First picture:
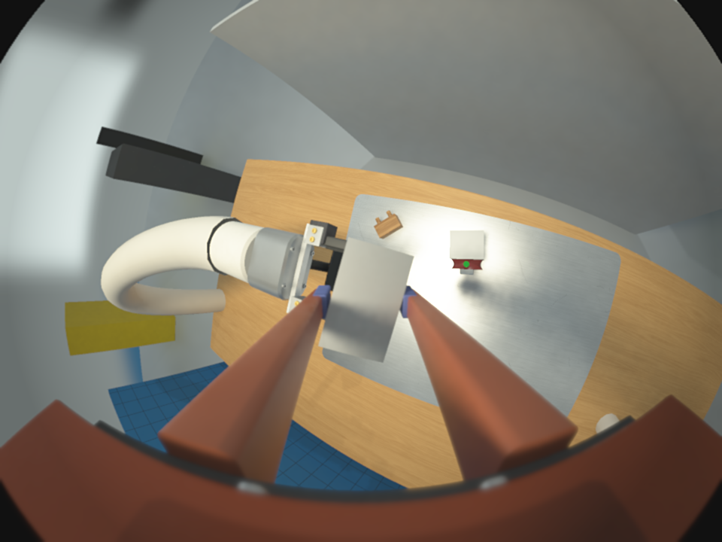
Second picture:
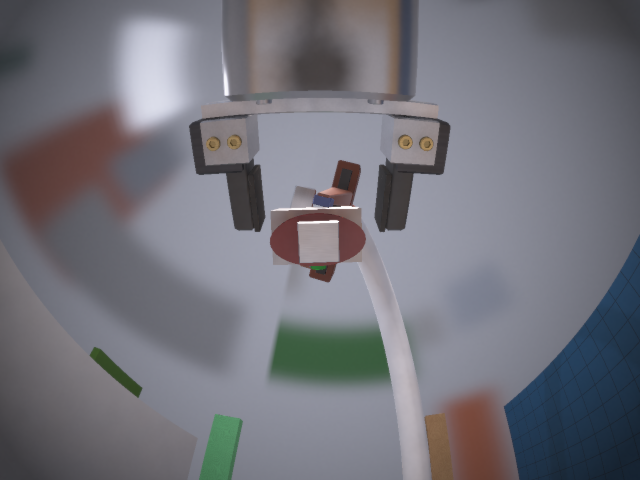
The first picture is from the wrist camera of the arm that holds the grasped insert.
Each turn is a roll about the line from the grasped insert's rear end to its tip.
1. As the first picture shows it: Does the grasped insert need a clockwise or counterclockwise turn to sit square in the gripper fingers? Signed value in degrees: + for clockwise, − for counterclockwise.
-16
